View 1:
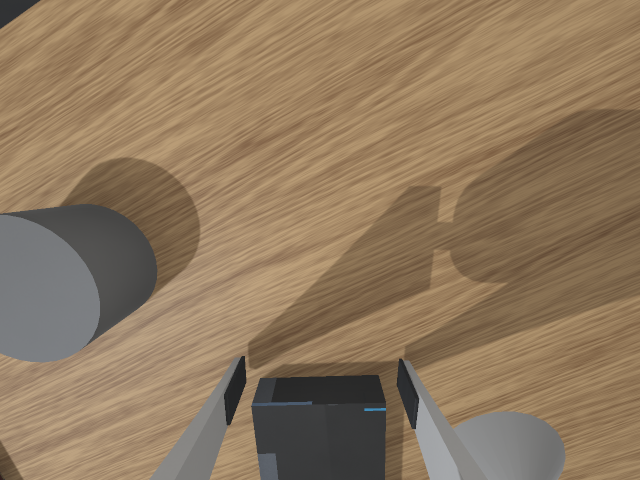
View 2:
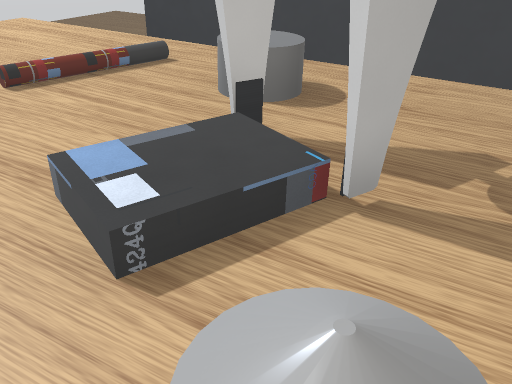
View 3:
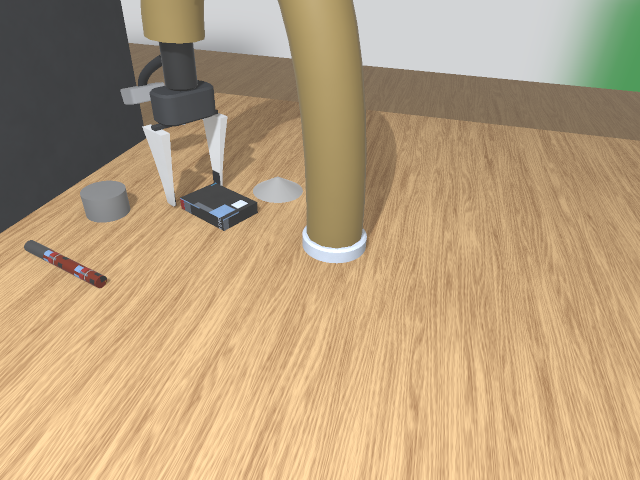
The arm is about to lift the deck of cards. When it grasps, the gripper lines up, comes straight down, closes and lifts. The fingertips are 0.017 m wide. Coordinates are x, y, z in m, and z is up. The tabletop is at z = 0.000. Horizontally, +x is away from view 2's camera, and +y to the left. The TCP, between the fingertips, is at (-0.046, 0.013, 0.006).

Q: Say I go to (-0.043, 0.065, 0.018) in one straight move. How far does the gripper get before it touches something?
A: About 0.015 m
